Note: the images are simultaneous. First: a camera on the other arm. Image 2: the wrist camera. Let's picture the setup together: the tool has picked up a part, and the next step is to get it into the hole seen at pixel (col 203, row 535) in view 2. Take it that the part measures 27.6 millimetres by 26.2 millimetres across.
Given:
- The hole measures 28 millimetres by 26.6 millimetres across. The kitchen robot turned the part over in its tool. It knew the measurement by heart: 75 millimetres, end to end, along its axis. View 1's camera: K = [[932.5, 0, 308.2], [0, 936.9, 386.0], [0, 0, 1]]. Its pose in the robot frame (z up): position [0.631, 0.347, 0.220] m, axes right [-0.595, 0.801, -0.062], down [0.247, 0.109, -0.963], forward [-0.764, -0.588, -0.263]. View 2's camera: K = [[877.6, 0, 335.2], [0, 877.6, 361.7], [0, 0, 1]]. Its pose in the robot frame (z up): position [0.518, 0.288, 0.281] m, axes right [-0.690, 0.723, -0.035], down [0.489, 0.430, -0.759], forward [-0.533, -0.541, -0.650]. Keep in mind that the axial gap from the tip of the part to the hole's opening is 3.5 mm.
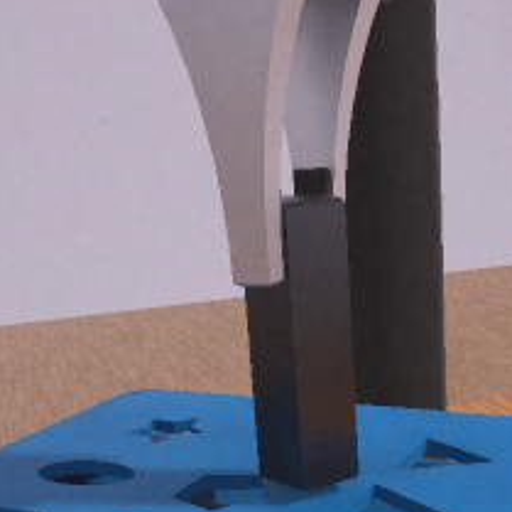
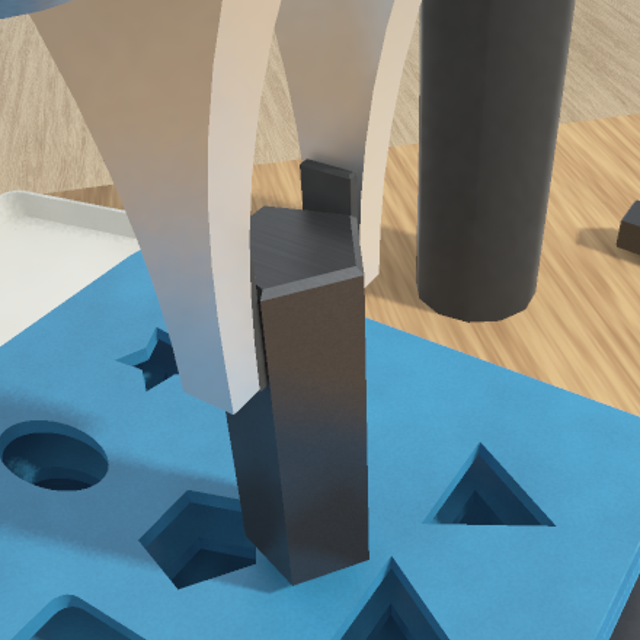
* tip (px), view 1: (311, 473)
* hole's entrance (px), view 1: (223, 490)
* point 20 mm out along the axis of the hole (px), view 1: (217, 421)
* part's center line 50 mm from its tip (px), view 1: (299, 295)
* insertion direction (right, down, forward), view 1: [0.06, 0.96, 0.26]
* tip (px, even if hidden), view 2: (312, 534)
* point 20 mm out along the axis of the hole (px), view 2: (190, 475)
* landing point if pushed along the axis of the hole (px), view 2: (313, 544)
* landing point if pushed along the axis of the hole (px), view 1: (312, 485)
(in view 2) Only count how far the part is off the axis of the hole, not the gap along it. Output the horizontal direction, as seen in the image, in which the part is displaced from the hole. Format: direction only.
right
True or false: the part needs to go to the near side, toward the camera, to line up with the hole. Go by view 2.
False
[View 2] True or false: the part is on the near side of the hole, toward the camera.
True
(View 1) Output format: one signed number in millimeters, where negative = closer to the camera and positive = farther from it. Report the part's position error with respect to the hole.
-2
